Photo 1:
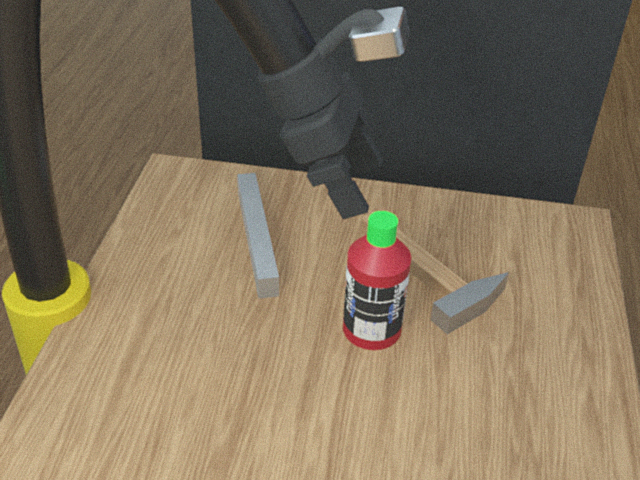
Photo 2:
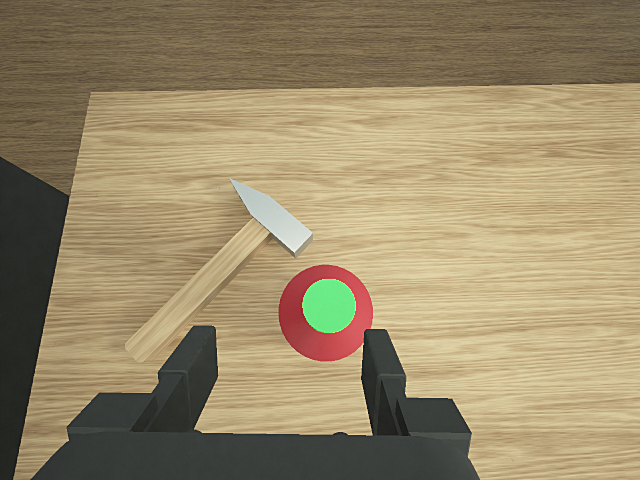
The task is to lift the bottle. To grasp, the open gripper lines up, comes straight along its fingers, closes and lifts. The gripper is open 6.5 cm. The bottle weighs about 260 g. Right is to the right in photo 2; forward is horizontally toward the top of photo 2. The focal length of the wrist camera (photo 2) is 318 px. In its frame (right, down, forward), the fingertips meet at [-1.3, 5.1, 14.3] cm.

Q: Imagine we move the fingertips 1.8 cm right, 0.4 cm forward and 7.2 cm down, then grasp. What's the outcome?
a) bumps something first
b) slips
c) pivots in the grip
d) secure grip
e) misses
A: d

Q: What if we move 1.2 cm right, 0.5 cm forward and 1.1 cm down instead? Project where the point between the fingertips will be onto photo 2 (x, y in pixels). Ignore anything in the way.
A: [317, 342]

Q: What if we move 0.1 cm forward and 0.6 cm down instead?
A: [291, 350]

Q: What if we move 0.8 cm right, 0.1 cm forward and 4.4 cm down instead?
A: [309, 347]

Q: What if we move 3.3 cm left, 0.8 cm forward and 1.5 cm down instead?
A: [227, 335]

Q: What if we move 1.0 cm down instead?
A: [291, 352]

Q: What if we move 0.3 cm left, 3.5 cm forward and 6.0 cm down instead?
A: [292, 292]

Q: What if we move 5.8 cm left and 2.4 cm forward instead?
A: [166, 298]

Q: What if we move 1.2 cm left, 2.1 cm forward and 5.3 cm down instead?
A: [277, 312]
